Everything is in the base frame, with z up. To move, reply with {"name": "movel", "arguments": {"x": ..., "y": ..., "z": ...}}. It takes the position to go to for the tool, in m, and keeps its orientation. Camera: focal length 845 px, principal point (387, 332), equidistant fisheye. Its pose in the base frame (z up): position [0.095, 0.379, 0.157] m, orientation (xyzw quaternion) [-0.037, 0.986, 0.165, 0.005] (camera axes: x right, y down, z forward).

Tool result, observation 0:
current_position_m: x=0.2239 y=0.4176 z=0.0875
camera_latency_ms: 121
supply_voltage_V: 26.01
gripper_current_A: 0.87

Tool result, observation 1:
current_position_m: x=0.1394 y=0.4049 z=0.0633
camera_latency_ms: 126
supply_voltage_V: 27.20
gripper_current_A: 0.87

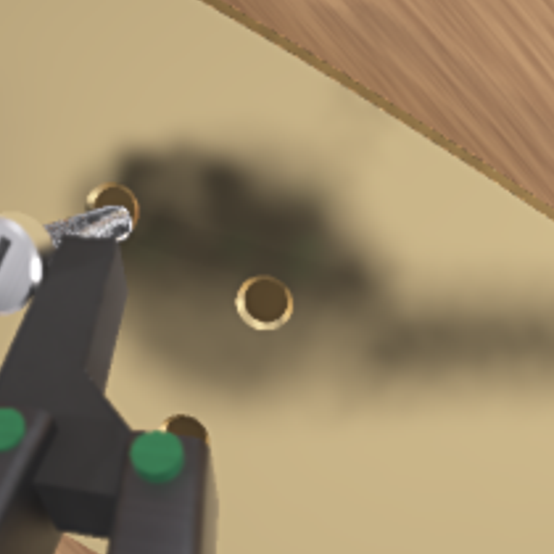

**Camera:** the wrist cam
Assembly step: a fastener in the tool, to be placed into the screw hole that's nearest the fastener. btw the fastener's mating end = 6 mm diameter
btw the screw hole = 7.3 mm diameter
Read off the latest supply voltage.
27.20 V

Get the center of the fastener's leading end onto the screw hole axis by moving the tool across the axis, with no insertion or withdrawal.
{"name": "movel", "arguments": {"x": 0.1407, "y": 0.4033, "z": 0.0633}}
